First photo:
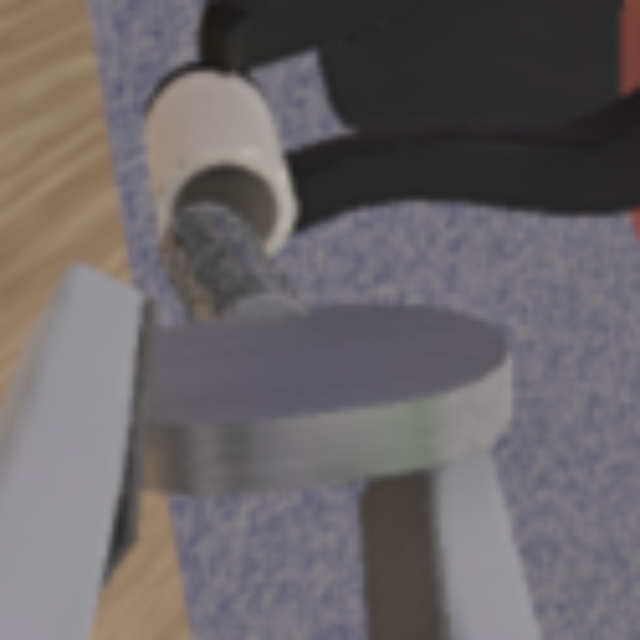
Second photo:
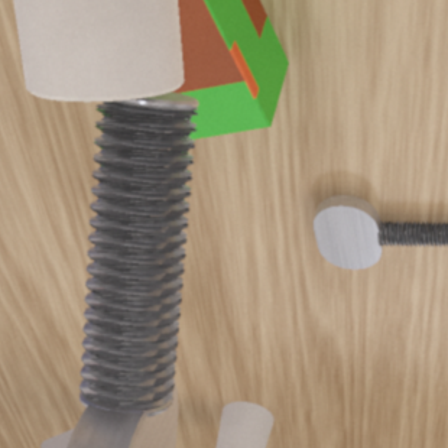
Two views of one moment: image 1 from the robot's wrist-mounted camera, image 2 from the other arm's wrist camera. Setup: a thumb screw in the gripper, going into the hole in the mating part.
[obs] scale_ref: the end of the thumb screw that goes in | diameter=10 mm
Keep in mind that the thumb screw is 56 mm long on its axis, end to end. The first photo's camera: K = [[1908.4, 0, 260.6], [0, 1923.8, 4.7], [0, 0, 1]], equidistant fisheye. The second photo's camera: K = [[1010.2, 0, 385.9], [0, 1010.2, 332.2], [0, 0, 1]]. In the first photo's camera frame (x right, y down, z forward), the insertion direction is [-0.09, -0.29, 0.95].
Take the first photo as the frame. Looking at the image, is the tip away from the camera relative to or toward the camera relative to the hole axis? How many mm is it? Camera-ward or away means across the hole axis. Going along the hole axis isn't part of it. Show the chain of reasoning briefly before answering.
The first photo: tip at [205, 248], hole at [225, 213]
The second photo: tip at [148, 93], hole at [106, 87]
Let g be the gap along the axis, d the offset away from the first photo's camera, and s the offset to the right in the first photo
s ≈ -2.7 mm
In the first photo it looks 3.2 mm out along the axis: 0.4 g + 0.91 d + 0.02 s = 3.2
In the second photo it looks 0.7 mm out along the axis: 0.99 g + 0.06 d + 0.16 s = 0.7
Solving: g = 1.0 mm, d = 3.2 mm
Answer: Away, 3.2 mm
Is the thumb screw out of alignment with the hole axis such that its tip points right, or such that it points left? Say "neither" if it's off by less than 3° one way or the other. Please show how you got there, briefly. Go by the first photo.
Tip at [205, 248]
50 mm back along its center line: [312, 420]
If it were straight, that would be at [248, 510]
The difference has a component of 78.5 px right
At about 12.77 px/mm, that's 78.5 / 12.77 = 6.1 mm
Its rear end leans asin(6.1 / 50) = 7° that way, so its tip points left
Answer: Left
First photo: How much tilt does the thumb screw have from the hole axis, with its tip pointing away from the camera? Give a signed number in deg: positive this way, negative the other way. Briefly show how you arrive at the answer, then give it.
If it were straight, the thumb screw would be seen about 25° from end-on
It's seen about 18° from end-on
Its rear end leans 25 - 18 = 7° toward the camera, so its tip points away from the camera
Answer: 7
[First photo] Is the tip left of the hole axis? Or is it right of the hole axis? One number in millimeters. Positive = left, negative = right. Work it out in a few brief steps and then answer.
Tip at [205, 248], hole at [225, 213]
Gap along the axis ≈ 1.0 mm
Pushed straight in, it lands at [204, 245]
Its miss has a component of 25.9 px left
Scale that way ≈ 9.74 px/mm
Offset = 25.9 / 9.74 = 2.7 mm
Answer: 2.7
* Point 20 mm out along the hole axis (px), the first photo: [241, 299]
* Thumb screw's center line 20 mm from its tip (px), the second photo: [134, 291]
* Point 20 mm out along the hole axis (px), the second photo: [128, 285]
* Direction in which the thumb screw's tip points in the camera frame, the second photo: [0.14, -0.94, -0.30]
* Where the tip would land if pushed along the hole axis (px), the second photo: [147, 83]
